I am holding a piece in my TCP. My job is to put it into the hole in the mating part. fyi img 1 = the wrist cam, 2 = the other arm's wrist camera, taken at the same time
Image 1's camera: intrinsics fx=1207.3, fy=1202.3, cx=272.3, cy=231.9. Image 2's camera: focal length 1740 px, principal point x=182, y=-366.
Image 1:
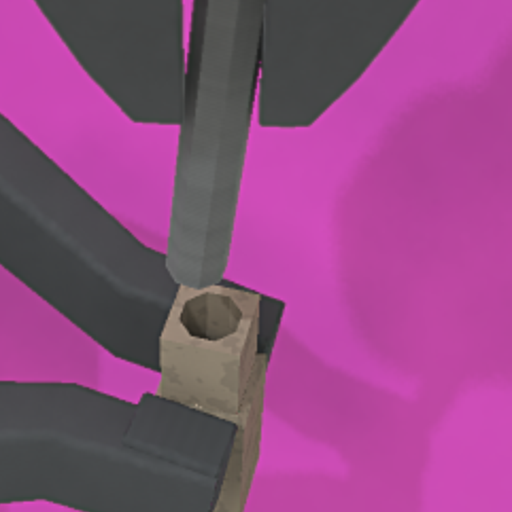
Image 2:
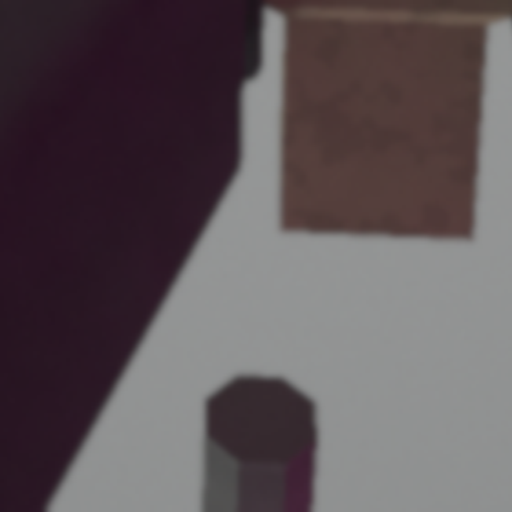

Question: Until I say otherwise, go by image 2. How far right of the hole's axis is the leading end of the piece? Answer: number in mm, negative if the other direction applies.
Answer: -6.8

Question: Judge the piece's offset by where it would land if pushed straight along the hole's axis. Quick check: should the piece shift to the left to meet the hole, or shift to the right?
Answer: It should shift to the right.

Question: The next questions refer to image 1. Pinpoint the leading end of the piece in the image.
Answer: x=196, y=265

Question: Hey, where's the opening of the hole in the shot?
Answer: x=210, y=316

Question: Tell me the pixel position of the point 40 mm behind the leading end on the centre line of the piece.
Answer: x=227, y=36

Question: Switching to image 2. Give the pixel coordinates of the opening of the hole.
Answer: x=371, y=180

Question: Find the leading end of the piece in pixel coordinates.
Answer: x=260, y=418

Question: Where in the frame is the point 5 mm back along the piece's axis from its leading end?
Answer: x=258, y=473

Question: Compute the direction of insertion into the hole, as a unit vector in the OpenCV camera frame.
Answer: [0.01, -0.96, -0.28]

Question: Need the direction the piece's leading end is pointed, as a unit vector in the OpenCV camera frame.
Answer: [0.02, -0.93, -0.36]

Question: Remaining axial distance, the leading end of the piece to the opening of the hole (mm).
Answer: 18.9 mm

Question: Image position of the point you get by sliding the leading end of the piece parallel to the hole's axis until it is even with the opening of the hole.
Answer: x=268, y=178

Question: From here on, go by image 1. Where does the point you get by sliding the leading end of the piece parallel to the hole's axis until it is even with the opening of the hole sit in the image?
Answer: x=196, y=350

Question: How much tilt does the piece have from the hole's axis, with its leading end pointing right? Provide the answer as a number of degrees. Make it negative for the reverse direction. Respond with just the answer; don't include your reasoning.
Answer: -5

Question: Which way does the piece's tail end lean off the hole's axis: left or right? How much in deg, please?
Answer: right, 5°
